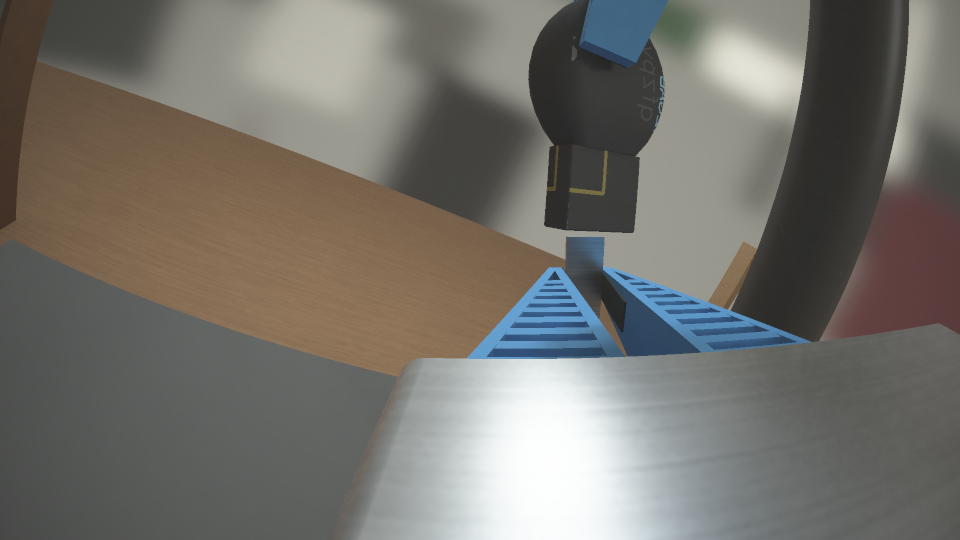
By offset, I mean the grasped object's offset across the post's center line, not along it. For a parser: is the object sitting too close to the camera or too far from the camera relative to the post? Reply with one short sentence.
It is too close to the camera.
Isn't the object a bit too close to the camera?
Yes
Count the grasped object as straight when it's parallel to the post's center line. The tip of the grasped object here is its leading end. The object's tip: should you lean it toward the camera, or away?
away
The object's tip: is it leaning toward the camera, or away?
toward
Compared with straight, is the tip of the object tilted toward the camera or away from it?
The tip is tilted 6° toward the camera.
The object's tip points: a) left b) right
a
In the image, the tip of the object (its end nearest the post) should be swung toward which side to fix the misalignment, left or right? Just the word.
right
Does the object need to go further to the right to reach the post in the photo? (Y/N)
N
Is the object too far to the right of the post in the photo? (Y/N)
Y
